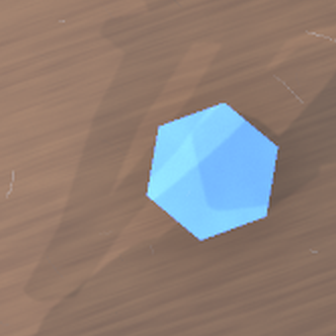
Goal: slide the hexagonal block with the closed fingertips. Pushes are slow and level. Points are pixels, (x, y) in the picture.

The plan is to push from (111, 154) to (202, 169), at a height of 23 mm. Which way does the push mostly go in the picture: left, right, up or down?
right

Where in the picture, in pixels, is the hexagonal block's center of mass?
(211, 171)

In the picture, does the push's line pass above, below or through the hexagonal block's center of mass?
Through it

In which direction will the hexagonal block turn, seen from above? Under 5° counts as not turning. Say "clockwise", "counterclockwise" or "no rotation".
no rotation
